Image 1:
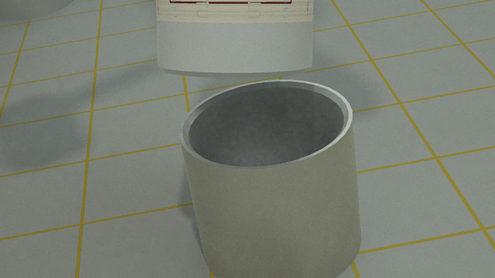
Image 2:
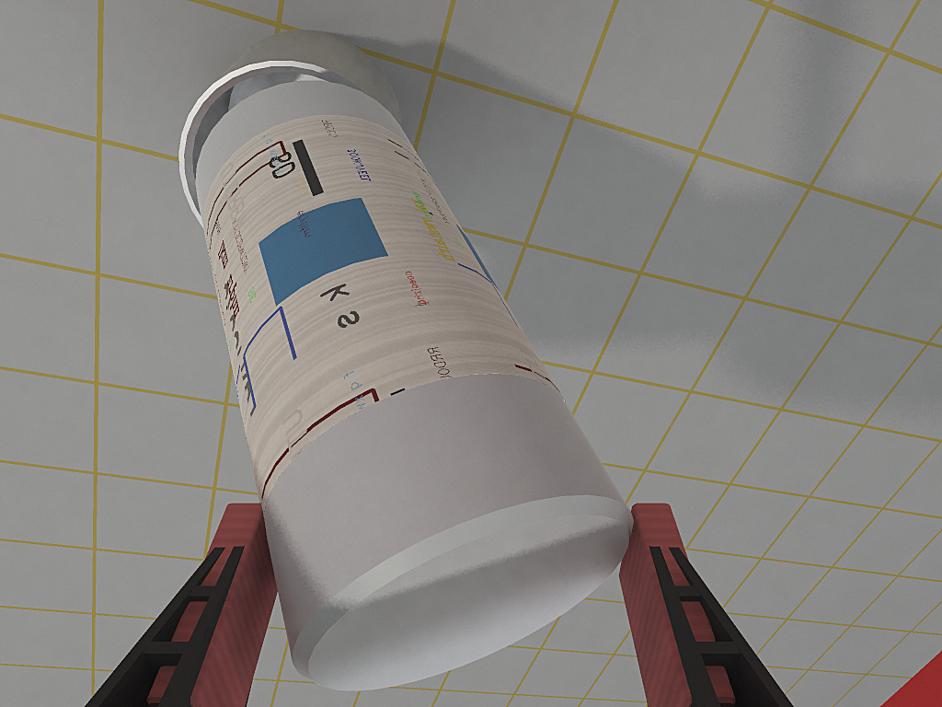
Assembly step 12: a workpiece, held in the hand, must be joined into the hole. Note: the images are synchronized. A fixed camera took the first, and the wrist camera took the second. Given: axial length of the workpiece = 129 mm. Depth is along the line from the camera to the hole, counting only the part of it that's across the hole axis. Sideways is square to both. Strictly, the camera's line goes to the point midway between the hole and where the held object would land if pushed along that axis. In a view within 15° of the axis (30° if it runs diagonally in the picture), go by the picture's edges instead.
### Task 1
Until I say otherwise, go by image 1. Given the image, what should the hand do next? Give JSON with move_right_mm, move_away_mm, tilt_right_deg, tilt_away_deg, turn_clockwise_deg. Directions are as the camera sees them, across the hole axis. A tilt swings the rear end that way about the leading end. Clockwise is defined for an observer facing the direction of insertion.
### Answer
{"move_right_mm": 8.8, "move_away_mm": -3.9, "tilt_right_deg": -9, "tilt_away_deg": -20, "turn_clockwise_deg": 0}
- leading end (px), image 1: (234, 69)
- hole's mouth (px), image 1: (264, 120)
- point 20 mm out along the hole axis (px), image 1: (258, 75)
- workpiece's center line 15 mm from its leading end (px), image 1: (234, 31)
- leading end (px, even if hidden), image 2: (309, 181)
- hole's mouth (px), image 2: (296, 179)
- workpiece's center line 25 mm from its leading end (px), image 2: (330, 234)
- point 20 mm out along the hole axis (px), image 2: (289, 202)
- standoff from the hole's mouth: 22.2 mm
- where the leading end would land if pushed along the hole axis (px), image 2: (315, 157)
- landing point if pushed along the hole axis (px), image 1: (242, 118)
